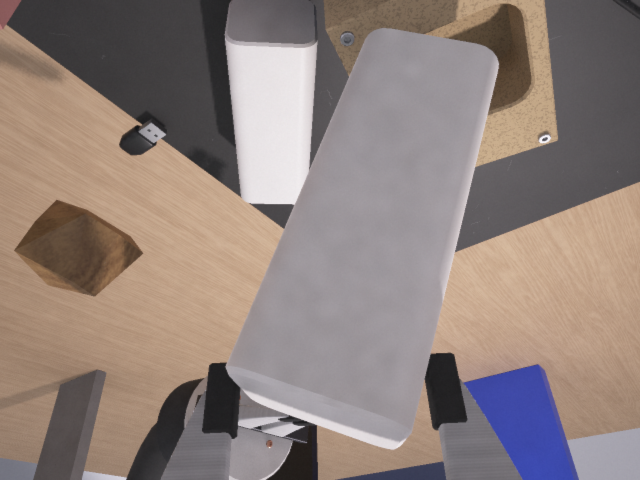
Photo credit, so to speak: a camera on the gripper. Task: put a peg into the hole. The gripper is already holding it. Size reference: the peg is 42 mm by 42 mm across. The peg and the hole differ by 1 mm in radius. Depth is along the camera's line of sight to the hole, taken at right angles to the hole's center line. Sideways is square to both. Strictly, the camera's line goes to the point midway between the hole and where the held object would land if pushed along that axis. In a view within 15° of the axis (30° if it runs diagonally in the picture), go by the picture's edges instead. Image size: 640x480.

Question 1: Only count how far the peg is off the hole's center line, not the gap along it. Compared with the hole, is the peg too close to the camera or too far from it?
Too close
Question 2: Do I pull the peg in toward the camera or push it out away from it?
Push it out away from the camera, 14.8 mm.
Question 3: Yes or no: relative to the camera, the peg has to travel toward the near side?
No
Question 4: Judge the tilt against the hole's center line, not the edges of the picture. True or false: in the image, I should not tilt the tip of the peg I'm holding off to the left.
False
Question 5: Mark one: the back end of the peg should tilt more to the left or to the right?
right
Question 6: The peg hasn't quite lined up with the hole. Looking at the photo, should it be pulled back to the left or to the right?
It should be pulled back to the right.
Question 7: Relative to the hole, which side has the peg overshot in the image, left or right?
Left
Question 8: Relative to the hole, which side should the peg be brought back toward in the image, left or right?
Right
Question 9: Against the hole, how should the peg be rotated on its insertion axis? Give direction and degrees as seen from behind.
Anticlockwise 23°
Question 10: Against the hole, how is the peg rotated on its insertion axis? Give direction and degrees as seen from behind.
Clockwise 23°
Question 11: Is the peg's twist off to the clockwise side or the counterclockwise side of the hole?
clockwise
